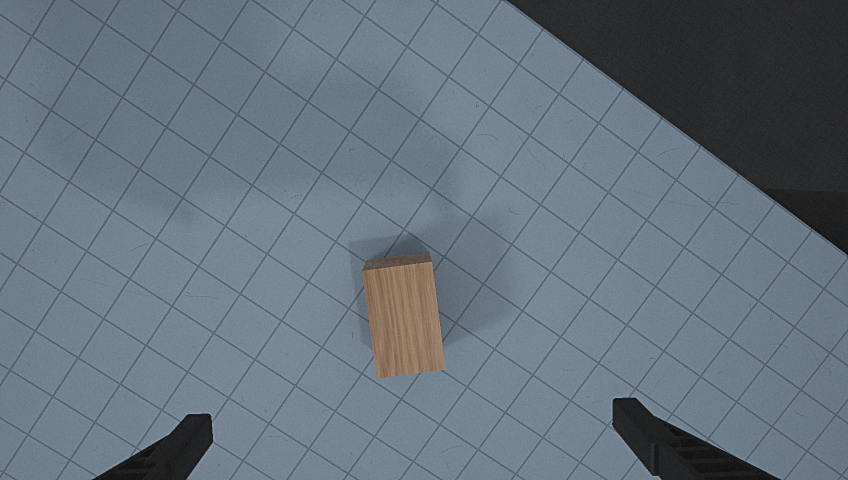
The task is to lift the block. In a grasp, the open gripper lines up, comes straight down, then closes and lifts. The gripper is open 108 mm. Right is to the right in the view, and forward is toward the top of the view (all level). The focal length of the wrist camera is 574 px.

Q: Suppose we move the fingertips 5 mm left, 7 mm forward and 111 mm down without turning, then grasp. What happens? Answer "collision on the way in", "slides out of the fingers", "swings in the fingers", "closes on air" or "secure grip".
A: closes on air

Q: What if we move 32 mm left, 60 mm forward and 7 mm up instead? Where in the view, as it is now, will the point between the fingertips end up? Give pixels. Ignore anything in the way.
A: (281, 198)

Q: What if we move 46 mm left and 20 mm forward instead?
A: (240, 351)

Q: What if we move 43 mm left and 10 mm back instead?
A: (254, 458)
